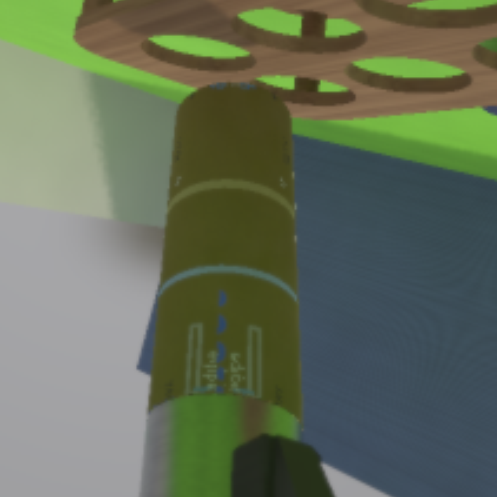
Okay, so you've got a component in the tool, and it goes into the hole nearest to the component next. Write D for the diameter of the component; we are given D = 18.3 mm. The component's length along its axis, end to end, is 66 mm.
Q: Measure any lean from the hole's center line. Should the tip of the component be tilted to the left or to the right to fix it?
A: The tip should be tilted to the right.
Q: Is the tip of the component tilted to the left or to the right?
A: The tip is tilted to the left.
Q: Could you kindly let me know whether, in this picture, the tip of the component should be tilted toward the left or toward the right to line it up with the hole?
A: The tip should be tilted toward the right.
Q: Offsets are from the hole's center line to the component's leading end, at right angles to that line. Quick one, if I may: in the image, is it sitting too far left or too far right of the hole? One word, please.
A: right
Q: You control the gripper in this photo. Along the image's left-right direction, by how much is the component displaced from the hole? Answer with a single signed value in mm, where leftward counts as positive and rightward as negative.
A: -7.1 mm
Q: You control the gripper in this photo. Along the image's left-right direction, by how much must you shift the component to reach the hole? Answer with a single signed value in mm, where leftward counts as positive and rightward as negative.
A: +7.1 mm
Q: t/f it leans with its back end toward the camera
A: true
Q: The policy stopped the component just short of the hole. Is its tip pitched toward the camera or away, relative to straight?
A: Its tip is pitched away from the camera.
